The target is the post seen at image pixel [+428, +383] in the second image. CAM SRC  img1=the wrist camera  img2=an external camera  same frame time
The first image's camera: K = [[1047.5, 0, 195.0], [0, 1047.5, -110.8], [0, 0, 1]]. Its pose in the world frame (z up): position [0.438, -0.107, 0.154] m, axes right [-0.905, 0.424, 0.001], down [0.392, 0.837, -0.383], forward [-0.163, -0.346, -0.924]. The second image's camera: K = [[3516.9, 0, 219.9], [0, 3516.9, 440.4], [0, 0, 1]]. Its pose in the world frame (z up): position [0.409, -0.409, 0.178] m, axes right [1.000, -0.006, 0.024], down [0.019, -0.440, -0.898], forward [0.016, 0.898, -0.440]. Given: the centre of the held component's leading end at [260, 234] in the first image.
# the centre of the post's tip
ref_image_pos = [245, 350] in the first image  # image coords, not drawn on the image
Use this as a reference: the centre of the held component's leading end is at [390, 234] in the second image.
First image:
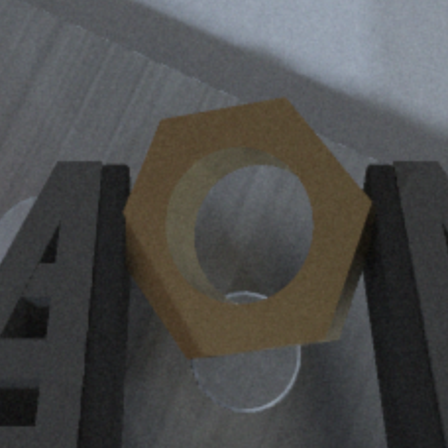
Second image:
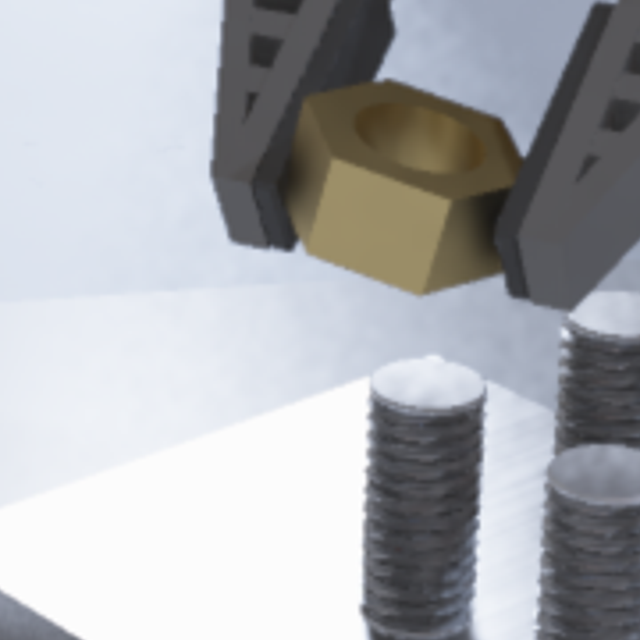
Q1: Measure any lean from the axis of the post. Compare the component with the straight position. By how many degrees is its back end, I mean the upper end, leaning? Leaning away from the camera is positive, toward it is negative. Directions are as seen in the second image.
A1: -6°
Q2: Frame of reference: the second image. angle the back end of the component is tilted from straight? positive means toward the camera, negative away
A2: +6°
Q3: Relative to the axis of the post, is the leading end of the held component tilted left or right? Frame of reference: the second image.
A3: left
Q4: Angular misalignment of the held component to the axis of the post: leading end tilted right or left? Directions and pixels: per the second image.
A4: left
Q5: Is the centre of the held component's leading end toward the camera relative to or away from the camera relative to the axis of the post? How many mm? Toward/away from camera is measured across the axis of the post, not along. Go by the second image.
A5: toward, 9.2 mm
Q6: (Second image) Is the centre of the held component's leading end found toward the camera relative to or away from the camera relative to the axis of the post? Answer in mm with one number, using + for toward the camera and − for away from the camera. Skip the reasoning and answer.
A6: 9.2
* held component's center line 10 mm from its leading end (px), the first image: [238, 223]
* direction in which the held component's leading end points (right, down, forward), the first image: [0.23, 0.38, 0.89]
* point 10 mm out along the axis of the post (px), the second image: [433, 287]
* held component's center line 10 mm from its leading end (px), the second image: [419, 139]
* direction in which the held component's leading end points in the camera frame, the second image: [-0.23, 0.82, 0.52]
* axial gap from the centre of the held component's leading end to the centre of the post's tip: 19.1 mm
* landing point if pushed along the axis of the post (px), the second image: [381, 422]
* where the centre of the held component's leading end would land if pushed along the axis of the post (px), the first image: [249, 248]
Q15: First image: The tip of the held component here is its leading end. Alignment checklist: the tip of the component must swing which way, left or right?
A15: left
